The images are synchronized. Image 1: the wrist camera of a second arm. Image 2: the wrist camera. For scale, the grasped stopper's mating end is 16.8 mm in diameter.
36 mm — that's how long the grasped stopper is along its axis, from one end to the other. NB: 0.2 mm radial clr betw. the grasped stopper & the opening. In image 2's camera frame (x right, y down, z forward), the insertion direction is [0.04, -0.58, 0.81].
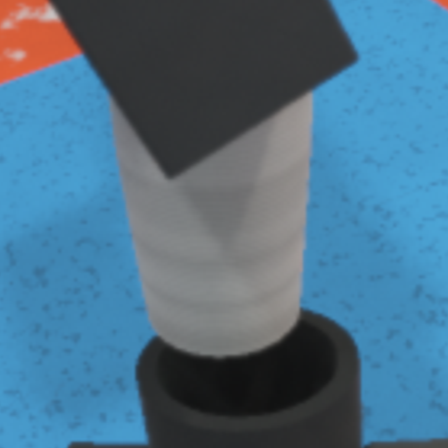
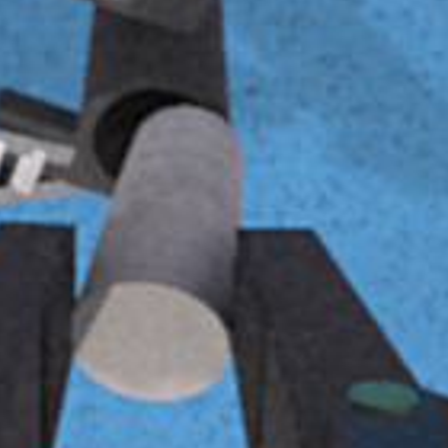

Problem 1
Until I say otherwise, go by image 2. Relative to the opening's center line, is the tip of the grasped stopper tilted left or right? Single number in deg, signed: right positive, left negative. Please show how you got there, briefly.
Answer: Tip at [188, 153]
30 mm back along its center line: [156, 306]
If it were straight, that would be at [190, 307]
The difference has a component of 34.2 px left
At about 8.87 px/mm, that's 34.2 / 8.87 = 3.9 mm
Its back end leans asin(3.9 / 30) = 7° that way, so its tip points right
=> 7

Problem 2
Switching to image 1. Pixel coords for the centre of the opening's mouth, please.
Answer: [247, 361]

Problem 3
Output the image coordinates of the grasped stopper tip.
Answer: [223, 306]

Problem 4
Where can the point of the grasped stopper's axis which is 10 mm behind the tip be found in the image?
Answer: [217, 220]

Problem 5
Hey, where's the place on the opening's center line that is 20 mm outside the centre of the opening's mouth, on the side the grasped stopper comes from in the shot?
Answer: [228, 167]

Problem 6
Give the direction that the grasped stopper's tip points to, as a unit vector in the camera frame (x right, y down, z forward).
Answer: [-0.01, 0.91, 0.42]

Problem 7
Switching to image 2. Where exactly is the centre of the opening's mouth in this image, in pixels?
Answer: [154, 142]

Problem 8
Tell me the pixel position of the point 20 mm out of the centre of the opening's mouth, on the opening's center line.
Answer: [152, 235]

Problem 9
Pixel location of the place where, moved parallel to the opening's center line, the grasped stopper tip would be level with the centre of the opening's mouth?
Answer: [188, 138]

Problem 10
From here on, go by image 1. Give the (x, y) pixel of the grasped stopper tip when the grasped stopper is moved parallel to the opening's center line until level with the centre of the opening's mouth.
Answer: [227, 337]

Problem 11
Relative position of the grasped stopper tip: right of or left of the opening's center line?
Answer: left

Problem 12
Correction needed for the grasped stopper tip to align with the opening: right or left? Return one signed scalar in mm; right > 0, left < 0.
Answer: 1.6
